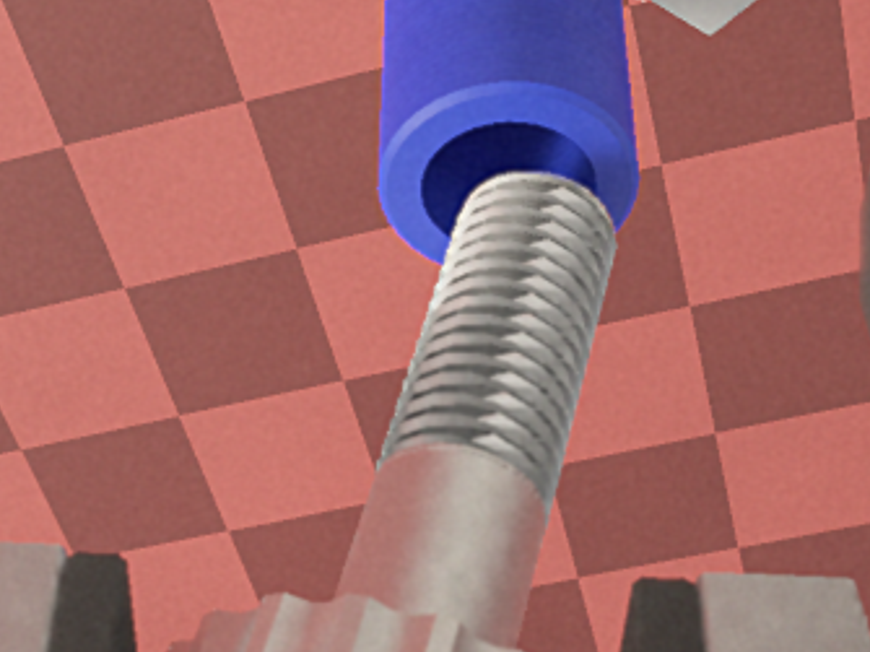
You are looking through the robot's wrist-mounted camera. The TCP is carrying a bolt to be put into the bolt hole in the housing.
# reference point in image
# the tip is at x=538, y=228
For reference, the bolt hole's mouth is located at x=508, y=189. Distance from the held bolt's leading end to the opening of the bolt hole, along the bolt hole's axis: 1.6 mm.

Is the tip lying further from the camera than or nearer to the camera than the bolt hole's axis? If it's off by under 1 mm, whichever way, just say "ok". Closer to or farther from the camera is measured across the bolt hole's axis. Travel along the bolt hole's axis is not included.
further
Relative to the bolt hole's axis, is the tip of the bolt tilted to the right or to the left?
right
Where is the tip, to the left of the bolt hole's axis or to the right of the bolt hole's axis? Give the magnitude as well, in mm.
right, 1 mm
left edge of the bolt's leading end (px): x=463, y=221
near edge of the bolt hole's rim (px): x=504, y=121
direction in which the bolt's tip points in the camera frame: [0.30, -0.69, 0.66]
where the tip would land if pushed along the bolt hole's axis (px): x=537, y=206
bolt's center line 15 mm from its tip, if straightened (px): x=549, y=453
